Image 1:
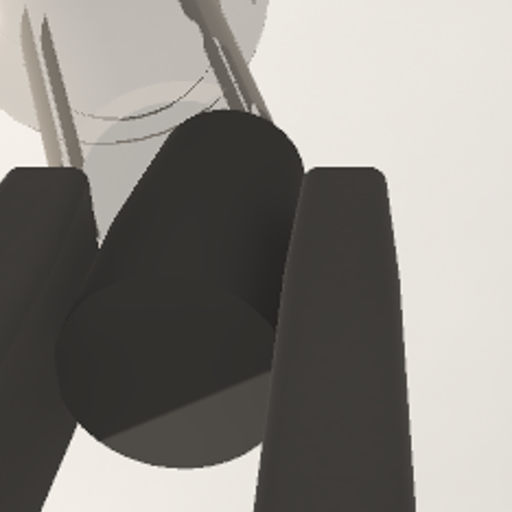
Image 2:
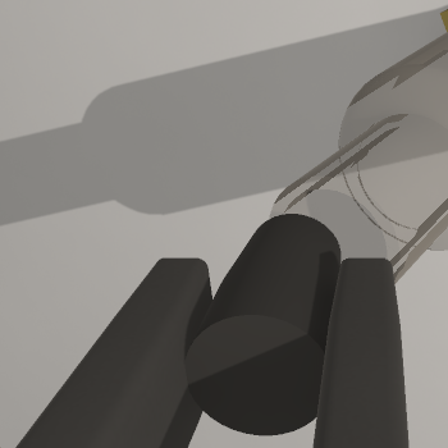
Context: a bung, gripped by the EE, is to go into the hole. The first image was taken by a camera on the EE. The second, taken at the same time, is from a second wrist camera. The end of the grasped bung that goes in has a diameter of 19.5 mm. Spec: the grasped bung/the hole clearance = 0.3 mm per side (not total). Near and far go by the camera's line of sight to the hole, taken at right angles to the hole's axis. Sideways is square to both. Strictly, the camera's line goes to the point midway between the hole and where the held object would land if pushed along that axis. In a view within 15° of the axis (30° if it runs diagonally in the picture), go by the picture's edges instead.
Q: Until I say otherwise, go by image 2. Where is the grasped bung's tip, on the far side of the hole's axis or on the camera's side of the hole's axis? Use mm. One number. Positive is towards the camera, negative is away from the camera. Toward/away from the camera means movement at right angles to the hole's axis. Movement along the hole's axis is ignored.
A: -5.2
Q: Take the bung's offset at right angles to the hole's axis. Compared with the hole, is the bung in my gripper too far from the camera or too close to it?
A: It's too far from the camera.
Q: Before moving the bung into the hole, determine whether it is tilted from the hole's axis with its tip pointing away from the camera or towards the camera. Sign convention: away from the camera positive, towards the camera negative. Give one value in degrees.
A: +11.9
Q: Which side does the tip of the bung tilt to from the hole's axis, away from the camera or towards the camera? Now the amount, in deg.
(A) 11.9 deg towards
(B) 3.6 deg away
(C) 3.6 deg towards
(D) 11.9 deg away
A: D
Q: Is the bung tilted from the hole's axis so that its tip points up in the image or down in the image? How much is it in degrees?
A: Up, 15.9 deg
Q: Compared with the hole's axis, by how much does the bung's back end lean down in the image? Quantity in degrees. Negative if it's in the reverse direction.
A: +15.9
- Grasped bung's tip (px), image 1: [231, 175]
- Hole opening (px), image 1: [174, 183]
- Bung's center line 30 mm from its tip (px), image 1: [184, 337]
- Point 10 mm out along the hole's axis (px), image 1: [191, 234]
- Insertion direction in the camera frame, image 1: [-0.33, -0.51, 0.79]
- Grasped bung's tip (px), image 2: [295, 254]
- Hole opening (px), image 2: [332, 244]
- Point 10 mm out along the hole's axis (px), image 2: [305, 268]
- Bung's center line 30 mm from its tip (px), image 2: [265, 354]
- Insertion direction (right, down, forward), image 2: [0.33, -0.41, 0.85]
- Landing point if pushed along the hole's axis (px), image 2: [303, 248]
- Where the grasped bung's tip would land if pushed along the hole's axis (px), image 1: [226, 161]
